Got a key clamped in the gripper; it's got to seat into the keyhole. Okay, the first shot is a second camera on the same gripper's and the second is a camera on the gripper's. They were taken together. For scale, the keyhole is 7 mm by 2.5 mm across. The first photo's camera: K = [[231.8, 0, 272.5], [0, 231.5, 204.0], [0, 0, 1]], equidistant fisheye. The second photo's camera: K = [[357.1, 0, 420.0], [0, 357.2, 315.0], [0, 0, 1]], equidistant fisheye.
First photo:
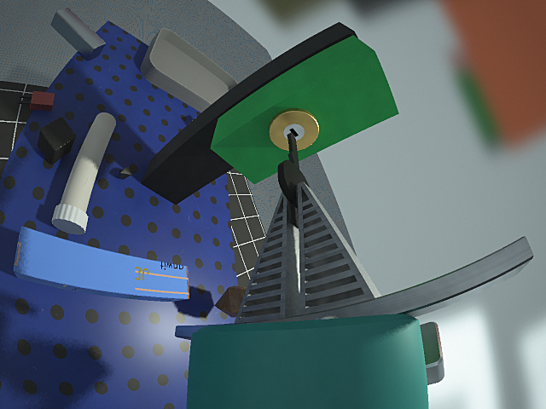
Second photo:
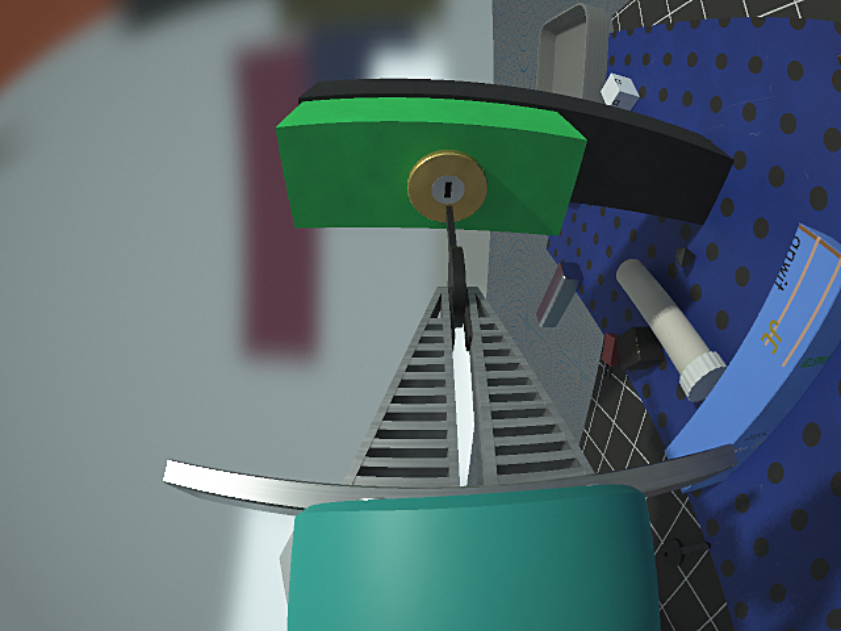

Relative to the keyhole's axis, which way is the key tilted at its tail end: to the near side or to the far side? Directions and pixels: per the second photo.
Far side
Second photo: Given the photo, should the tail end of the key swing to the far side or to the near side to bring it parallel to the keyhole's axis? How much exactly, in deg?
3° to the near side
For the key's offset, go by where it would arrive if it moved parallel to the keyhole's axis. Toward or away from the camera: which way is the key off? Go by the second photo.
Away from the camera
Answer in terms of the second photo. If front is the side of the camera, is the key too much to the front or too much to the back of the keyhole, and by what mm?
Too much to the back, 4 mm.
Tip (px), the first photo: (290, 134)
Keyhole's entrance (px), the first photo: (294, 132)
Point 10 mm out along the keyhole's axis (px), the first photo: (295, 142)
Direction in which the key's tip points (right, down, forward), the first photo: [0.00, -0.78, 0.62]
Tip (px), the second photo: (448, 208)
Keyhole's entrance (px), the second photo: (448, 189)
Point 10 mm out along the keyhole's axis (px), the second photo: (449, 203)
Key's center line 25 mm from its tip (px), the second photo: (452, 252)
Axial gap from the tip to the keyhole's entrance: 0.7 cm
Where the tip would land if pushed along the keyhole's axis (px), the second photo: (447, 200)
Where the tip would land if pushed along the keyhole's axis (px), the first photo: (289, 127)
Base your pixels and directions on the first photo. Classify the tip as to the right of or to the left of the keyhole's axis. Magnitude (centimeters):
0.2 cm left
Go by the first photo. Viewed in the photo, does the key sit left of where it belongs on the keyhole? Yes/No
Yes
